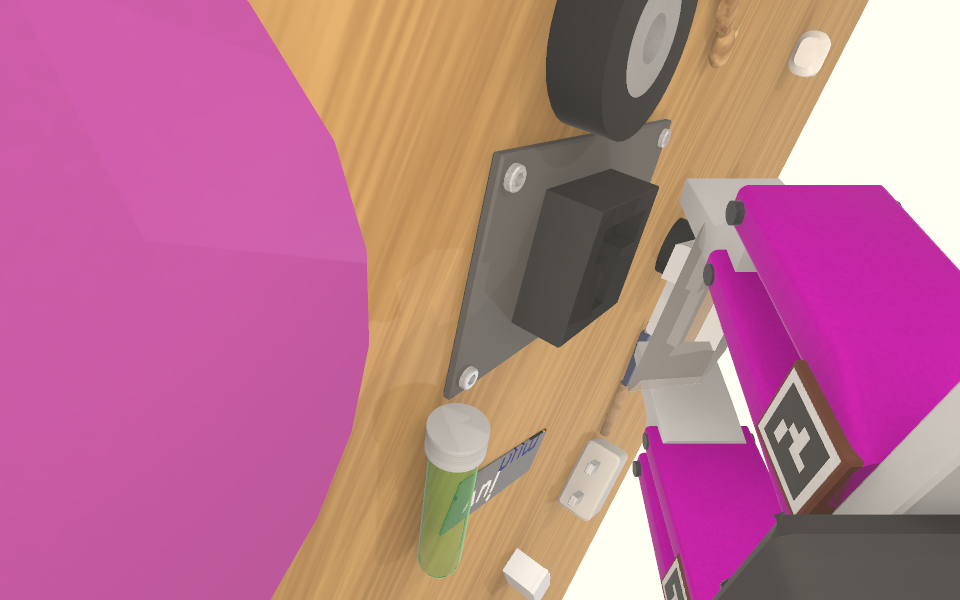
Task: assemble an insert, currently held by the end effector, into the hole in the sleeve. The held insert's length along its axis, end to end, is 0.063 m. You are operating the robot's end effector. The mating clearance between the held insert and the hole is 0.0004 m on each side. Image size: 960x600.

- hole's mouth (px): x=611, y=264
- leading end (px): x=668, y=285
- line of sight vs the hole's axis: 74°
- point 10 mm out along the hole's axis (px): x=643, y=279
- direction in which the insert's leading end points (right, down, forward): [-0.79, -0.43, 0.43]
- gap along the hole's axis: 16.0 mm
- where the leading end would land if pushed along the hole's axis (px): x=615, y=262
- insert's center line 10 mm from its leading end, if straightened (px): x=703, y=300
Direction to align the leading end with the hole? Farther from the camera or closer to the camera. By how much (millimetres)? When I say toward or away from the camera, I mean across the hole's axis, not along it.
3.0 mm closer
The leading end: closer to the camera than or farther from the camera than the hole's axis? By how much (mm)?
3.0 mm farther
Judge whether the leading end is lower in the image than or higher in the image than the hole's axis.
higher
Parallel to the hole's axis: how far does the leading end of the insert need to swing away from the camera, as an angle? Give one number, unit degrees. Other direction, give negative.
0
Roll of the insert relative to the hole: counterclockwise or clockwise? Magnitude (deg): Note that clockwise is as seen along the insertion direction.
10° clockwise
